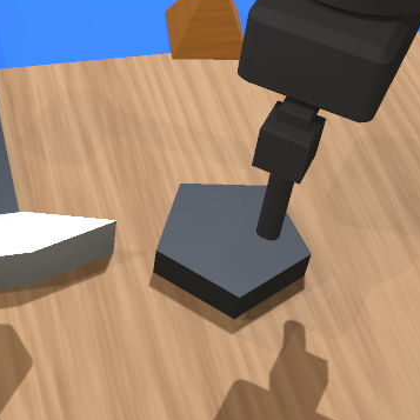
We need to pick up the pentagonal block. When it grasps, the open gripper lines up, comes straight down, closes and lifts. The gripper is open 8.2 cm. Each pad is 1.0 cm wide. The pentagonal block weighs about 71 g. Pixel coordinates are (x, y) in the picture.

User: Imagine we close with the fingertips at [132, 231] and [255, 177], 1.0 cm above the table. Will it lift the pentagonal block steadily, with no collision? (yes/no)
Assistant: no
